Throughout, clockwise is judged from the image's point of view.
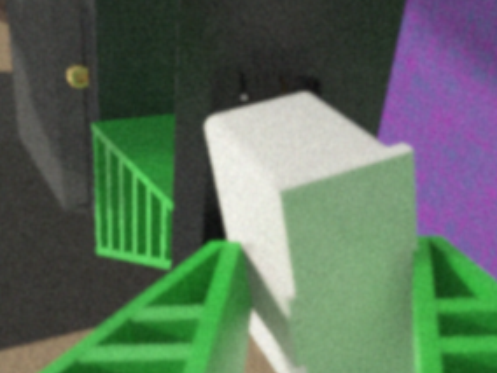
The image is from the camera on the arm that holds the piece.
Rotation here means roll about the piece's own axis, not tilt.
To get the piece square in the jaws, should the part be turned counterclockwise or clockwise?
clockwise

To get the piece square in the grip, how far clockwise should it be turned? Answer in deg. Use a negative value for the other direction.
2
